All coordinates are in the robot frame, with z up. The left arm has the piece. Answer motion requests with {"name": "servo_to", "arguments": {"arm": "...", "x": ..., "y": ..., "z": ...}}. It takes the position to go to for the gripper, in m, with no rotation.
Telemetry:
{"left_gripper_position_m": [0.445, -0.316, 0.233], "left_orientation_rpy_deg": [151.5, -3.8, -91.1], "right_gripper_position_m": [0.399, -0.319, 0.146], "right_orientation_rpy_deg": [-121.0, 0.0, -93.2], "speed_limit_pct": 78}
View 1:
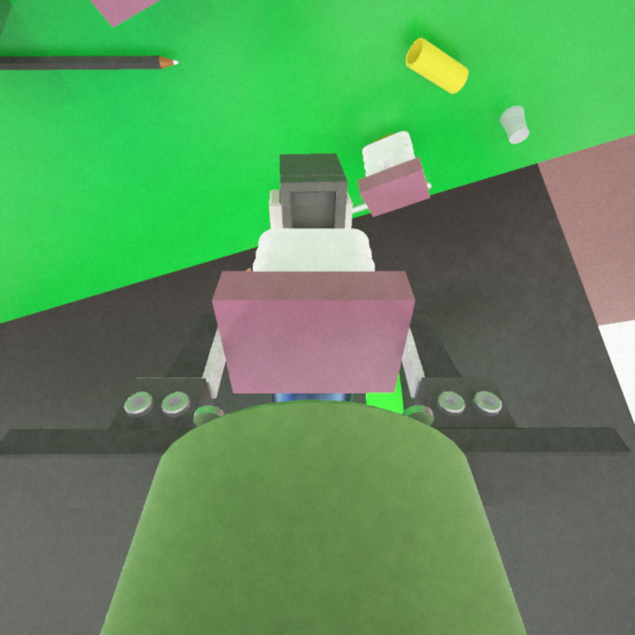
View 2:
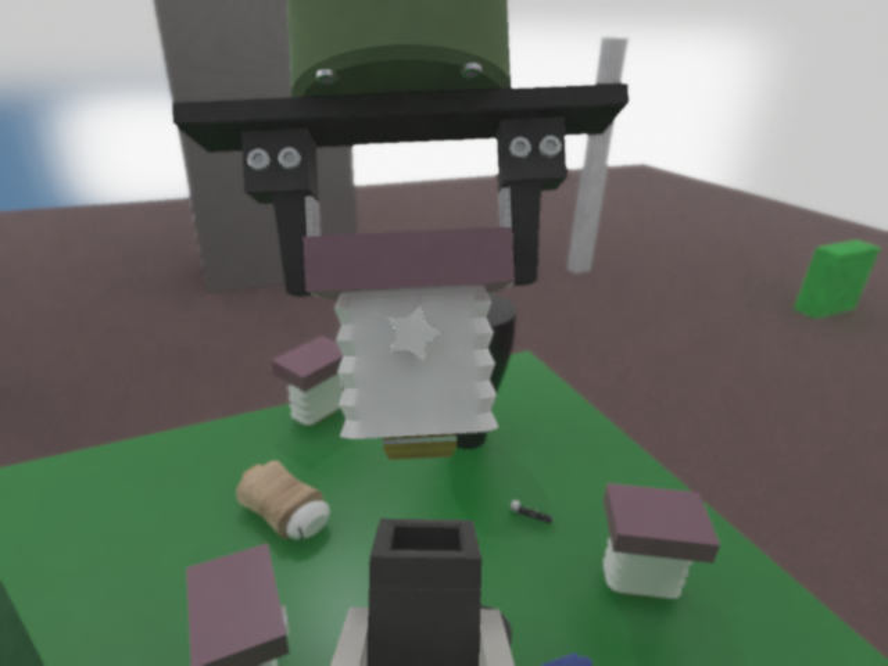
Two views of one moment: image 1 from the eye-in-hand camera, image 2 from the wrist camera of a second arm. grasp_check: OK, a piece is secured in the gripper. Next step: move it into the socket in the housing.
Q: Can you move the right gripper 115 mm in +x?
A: {"name": "servo_to", "arguments": {"arm": "right", "x": 0.514, "y": -0.319, "z": 0.146}}
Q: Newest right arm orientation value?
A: [-121.0, 0.0, -93.2]
